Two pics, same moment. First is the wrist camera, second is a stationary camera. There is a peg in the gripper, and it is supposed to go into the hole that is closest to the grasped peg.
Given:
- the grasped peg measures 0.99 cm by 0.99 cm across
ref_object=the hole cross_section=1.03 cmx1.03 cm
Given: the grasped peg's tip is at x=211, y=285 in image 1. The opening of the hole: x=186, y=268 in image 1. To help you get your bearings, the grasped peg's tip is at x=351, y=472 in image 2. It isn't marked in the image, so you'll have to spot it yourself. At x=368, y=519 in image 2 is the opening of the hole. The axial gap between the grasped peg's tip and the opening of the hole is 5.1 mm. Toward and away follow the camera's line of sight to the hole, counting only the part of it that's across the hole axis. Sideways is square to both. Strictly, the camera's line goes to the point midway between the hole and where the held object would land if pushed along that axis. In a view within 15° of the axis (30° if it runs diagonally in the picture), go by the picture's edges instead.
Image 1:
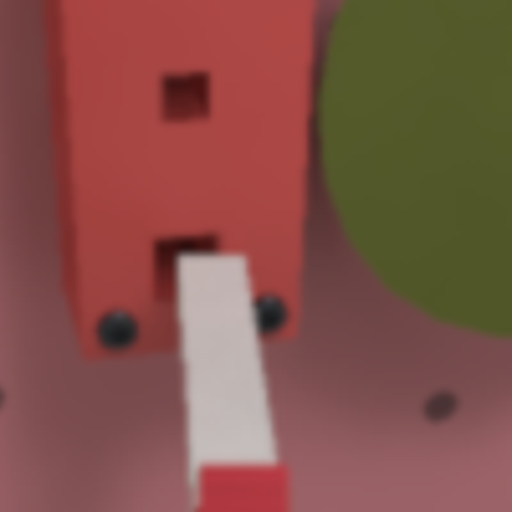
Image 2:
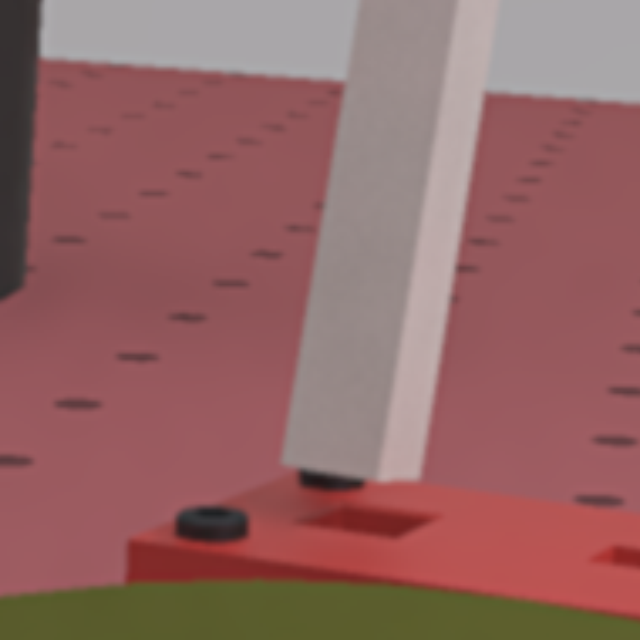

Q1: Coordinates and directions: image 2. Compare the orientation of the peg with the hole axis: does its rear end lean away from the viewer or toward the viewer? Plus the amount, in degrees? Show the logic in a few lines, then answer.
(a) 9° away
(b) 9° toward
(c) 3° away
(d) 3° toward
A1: If it were straight, the peg would be seen about 77° from end-on
It's seen about 86° from end-on
Its rear end leans 86 - 77 = 9° away from the viewer, so its tip points toward the viewer
Answer: a
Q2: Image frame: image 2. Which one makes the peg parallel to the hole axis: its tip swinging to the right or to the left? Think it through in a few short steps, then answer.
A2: Tip at x=351, y=472
30 mm back along its center line: x=403, y=161
If it were straight, that would be at x=370, y=160
The difference has a component of 32.5 px to the right
At about 10.7 px/mm, that's 32.5 / 10.7 = 3.0 mm
Its rear end leans asin(3.0 / 30) = 6° that way, so its tip points to the left
Answer: Right
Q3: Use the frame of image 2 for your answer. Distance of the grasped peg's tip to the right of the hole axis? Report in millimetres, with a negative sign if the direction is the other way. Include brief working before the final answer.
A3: Tip at x=351, y=472, hole at x=368, y=519
Gap along the axis ≈ 5.1 mm
Pushed straight in, it lands at x=347, y=524
Its miss has a component of 20.0 px to the left
Scale that way ≈ 10.63 px/mm
Offset = 20.0 / 10.63 = 1.9 mm
Answer: -1.9
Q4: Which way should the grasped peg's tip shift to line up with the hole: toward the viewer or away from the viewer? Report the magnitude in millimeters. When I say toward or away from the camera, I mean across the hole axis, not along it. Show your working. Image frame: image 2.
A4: Image 2: tip at x=351, y=472, hole at x=368, y=519
Image 1: tip at x=211, y=285, hole at x=186, y=268
Let g be the gap along the axis, d the offset away from image 2's camera, and s the offset to the right in image 2
s ≈ -1.9 mm
In image 2 it looks 4.4 mm out along the axis: 0.97 g + 0.24 d = 4.4
In image 1 it looks 2.4 mm across the axis (right is positive): -1.0 d - 0.06 s = 2.4
Solving: g = 5.1 mm, d = -2.3 mm
Answer: Away, 2.3 mm
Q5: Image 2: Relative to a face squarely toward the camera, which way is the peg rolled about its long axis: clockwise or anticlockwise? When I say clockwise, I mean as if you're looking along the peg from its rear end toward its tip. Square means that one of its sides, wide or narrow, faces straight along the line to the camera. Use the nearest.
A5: Clockwise
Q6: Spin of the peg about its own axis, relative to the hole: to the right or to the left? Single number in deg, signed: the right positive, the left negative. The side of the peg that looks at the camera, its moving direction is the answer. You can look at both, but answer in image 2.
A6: 0
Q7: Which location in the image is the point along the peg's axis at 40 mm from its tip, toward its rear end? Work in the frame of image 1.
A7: x=226, y=423
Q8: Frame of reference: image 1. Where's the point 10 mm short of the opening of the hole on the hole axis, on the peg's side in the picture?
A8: x=200, y=298
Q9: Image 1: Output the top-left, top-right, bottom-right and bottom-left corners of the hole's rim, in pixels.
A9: x=153, y=241, x=218, y=235, x=218, y=293, x=155, y=300
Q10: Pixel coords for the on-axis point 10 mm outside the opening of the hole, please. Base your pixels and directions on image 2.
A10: x=374, y=417
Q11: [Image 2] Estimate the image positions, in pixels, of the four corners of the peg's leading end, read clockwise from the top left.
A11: x=280, y=464, x=325, y=463, x=419, y=479, x=377, y=481
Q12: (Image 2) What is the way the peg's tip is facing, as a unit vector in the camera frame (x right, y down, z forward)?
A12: [-0.15, 0.99, -0.07]
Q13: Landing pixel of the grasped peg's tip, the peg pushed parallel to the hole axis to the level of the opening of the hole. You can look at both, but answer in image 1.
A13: x=204, y=270
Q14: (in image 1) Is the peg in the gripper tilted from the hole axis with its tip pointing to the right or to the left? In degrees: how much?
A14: Right, 9°
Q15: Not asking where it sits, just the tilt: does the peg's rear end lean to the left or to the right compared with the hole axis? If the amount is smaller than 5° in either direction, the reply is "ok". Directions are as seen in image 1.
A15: Left
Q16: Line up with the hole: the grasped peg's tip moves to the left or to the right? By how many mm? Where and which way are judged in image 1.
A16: Left, 2.4 mm
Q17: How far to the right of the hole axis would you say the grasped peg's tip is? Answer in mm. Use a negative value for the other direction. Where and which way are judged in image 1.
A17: +2.4
